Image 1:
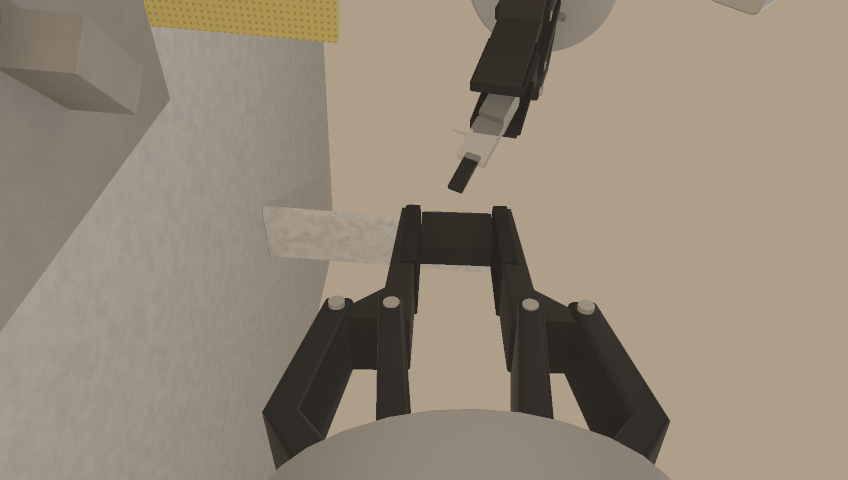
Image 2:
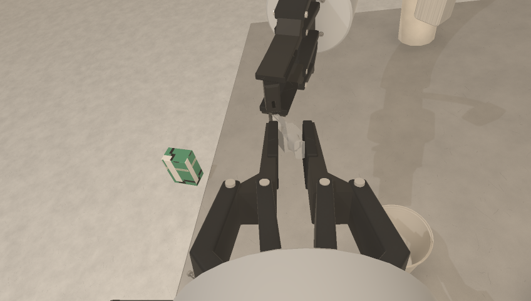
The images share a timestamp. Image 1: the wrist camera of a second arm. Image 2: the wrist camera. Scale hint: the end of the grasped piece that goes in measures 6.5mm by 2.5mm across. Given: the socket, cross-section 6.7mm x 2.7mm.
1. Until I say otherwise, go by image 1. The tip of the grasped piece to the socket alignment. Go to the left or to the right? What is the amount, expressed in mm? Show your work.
Tip at (454, 189), socket at (444, 217)
Gap along the axis ≈ 17.0 mm
Pushed straight in, it lands at (453, 224)
Its miss has a component of 9.1 px to the right
Scale that way ≈ 2.62 px/mm
Offset = 9.1 / 2.62 = 3.5 mm
=> Left, 3.5 mm
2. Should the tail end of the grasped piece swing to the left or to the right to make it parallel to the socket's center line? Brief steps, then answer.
Tip at (454, 189)
30 mm back along its center line: (486, 132)
If it were straight, that would be at (456, 134)
The difference has a component of 28.6 px to the right
At about 2.36 px/mm, that's 28.6 / 2.36 = 12.1 mm
Its tail end leans asin(12.1 / 30) = 24° that way, so its tip points to the left
=> Left
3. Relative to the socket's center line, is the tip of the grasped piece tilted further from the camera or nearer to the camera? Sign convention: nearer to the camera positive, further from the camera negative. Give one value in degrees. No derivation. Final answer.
-11
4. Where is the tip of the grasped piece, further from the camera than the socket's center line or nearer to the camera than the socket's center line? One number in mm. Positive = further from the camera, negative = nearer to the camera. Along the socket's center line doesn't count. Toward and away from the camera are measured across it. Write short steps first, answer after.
Image 1: tip at (454, 189), socket at (444, 217)
Image 2: tip at (270, 117), socket at (273, 104)
Let g be the gap along the axis, d the offset away from image 1's camera, and s the offset to the right in image 1
s ≈ 3.5 mm
In image 1 it looks 11.4 mm out along the axis: 0.82 g - 0.58 d + 0.01 s = 11.4
In image 2 it looks -4.1 mm across the axis (right is positive): -1.0 d + 0.08 s = -4.1
Solving: g = 17.0 mm, d = 4.4 mm
=> 4.4
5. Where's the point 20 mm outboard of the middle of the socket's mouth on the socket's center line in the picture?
(446, 176)
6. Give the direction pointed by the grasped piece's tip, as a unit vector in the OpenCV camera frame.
[-0.46, 0.83, -0.32]
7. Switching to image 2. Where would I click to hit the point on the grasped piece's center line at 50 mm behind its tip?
(292, 140)
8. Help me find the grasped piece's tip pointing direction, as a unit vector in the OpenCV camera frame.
[-0.24, -0.35, 0.91]
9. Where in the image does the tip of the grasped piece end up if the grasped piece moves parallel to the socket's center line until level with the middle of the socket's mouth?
(267, 102)
